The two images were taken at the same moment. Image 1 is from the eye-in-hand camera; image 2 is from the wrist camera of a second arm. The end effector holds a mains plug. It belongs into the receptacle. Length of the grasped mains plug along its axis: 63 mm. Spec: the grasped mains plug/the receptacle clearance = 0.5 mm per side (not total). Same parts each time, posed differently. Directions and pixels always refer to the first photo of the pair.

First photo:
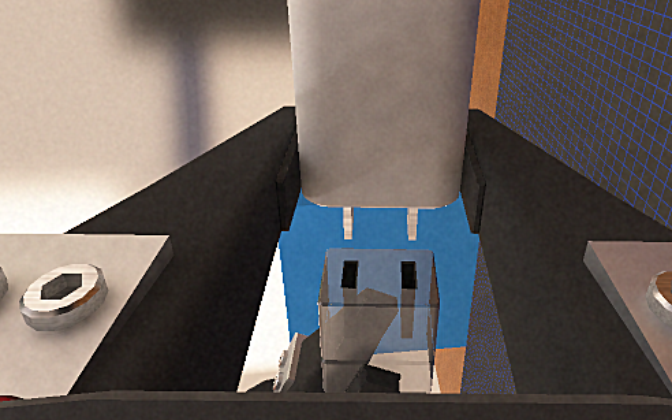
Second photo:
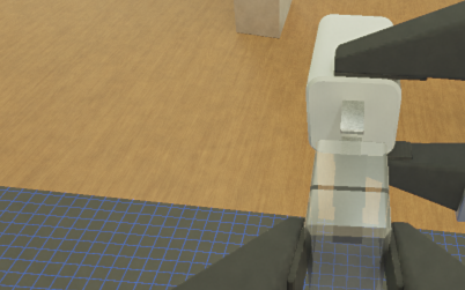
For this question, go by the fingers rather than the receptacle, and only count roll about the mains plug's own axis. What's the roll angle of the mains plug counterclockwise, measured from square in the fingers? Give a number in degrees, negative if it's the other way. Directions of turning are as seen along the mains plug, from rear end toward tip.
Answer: 0
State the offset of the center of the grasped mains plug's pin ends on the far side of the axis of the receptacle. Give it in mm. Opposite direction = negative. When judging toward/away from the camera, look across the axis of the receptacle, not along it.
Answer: 0.0
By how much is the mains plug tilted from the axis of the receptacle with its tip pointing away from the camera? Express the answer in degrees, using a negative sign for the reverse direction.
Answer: 0
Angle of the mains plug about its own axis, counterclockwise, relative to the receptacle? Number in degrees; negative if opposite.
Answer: 0
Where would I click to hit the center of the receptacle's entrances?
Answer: (379, 274)
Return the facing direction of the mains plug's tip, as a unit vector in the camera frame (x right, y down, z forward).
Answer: [-0.02, 0.90, 0.45]

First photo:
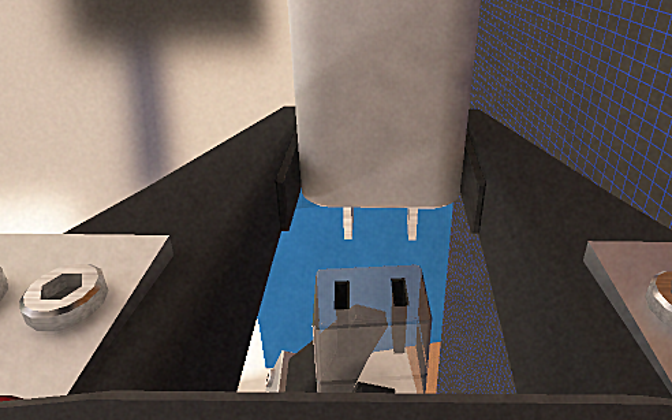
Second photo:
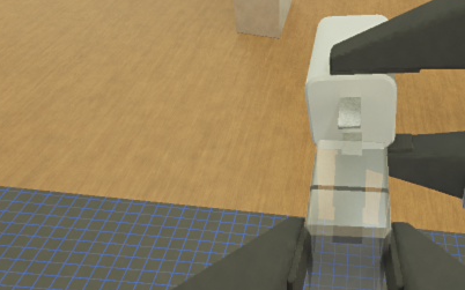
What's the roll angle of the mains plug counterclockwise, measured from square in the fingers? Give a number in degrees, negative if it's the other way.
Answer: 0
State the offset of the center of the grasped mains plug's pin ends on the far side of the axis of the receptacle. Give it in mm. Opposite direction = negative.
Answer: 0.4
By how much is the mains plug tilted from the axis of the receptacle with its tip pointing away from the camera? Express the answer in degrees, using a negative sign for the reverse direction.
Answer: 0
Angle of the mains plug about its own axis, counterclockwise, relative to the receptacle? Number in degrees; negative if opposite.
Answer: -5
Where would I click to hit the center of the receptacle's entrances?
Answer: (371, 293)
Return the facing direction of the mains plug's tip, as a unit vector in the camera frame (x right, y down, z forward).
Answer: [-0.02, 0.90, 0.45]
